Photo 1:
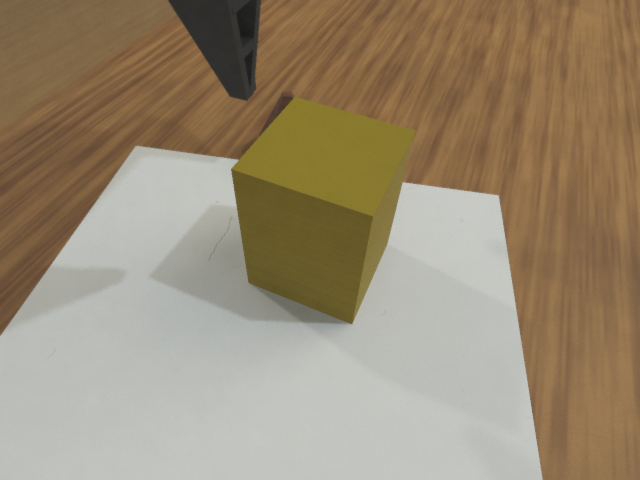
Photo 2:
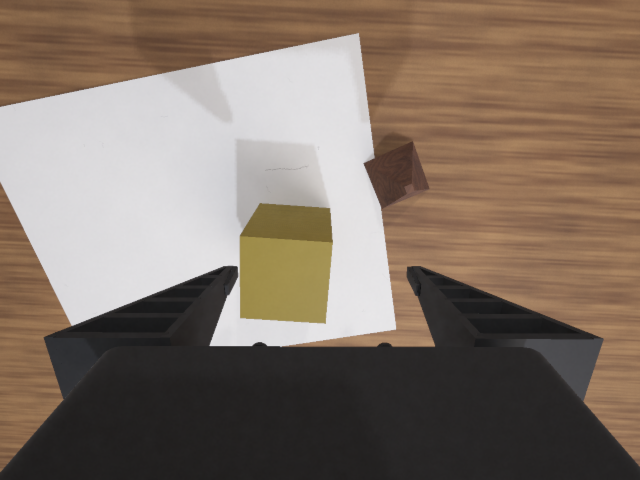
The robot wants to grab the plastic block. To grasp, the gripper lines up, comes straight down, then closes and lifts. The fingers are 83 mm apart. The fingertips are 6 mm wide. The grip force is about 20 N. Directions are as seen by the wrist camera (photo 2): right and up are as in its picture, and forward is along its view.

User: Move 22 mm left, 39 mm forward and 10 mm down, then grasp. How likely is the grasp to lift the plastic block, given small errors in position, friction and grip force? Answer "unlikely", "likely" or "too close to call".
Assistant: too close to call
